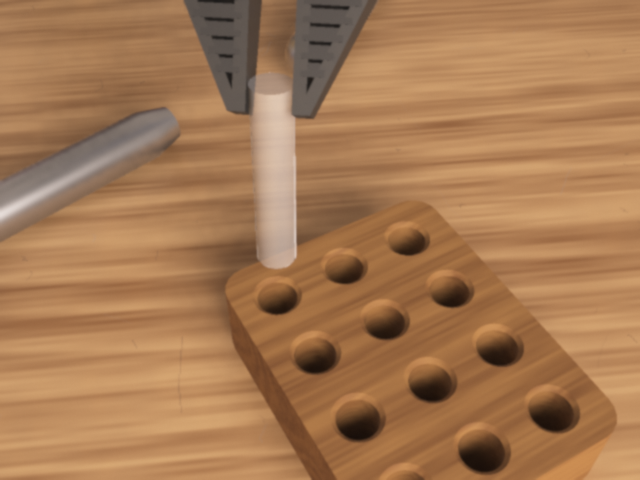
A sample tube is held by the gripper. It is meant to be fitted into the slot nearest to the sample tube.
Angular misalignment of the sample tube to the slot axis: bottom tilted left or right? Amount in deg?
Left, 1.3°
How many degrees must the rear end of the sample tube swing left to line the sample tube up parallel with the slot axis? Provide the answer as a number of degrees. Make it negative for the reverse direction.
1.3
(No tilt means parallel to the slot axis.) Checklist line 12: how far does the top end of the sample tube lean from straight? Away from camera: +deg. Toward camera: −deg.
8.9°
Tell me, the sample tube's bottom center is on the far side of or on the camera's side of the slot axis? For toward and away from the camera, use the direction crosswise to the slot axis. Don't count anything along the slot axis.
Far side
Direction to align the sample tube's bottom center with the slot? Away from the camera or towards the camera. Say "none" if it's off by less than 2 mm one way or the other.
none
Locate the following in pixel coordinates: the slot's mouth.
[277, 295]
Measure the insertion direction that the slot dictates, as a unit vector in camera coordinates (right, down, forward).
[0.00, 0.66, 0.75]
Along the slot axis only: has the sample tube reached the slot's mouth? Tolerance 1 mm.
No
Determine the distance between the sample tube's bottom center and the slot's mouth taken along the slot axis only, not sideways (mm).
17.4 mm
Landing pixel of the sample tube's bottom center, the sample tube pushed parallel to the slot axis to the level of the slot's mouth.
[279, 293]
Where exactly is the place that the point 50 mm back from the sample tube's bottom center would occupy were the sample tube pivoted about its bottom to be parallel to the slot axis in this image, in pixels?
[268, 125]
